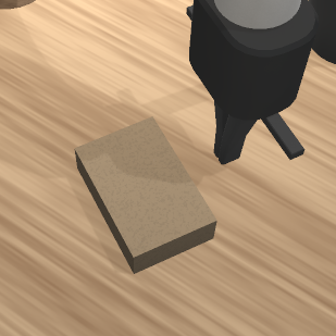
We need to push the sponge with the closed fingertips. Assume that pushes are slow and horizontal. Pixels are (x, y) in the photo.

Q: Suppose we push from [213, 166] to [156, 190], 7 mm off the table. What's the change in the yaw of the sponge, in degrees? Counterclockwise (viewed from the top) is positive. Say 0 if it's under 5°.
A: 0
